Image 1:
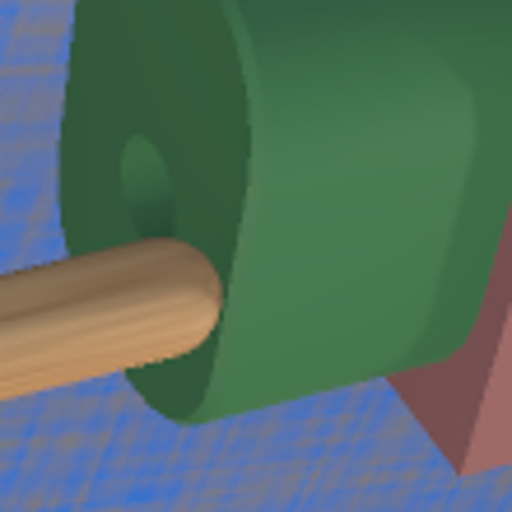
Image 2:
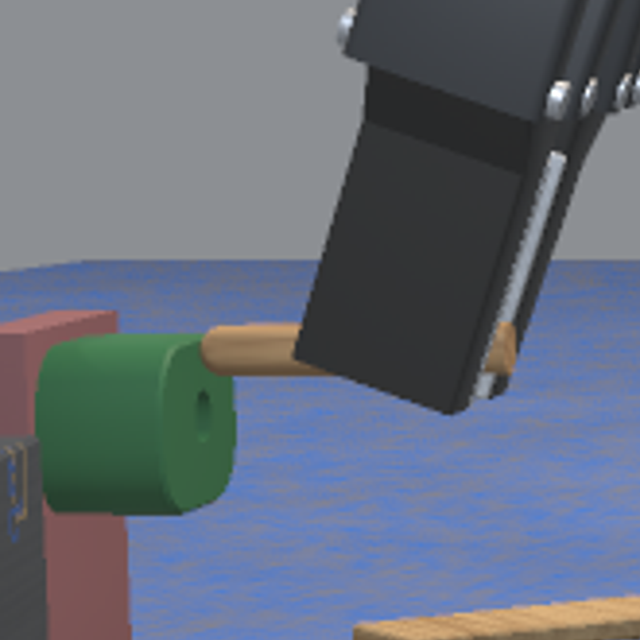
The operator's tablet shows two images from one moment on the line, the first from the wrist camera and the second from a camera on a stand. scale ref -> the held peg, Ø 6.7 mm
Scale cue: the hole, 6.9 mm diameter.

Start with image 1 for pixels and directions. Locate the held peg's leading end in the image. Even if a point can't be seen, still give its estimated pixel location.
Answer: (213, 284)
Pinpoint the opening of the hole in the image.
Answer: (148, 193)
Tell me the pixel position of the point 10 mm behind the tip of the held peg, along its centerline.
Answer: (49, 325)
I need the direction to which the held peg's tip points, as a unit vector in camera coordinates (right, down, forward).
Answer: [0.94, -0.24, 0.23]
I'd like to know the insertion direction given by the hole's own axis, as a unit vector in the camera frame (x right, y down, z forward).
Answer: [0.94, -0.24, 0.23]
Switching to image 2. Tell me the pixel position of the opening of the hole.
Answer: (203, 416)
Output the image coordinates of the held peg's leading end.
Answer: (201, 351)
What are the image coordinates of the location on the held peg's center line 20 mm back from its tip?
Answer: (348, 349)
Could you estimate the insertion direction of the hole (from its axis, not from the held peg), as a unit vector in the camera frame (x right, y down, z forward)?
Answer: [-0.96, -0.01, 0.29]
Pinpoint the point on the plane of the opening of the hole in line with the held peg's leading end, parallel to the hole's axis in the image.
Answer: (199, 351)
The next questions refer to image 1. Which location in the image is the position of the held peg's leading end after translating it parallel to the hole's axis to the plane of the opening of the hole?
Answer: (216, 283)
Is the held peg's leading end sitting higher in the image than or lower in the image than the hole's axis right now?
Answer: Lower
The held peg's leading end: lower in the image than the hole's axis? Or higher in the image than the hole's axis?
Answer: Lower
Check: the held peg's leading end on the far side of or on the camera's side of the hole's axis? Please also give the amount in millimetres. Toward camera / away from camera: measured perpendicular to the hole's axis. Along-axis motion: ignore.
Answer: 6.3 mm to the camera's side
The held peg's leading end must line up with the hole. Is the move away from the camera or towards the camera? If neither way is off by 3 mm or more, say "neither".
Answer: Away
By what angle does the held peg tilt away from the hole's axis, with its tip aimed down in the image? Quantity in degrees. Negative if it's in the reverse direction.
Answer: 0
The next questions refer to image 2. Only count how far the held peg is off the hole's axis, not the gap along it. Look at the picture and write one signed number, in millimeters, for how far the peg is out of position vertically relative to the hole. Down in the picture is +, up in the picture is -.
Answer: -8.5 mm
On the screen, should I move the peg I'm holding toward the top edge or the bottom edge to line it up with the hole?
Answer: bottom
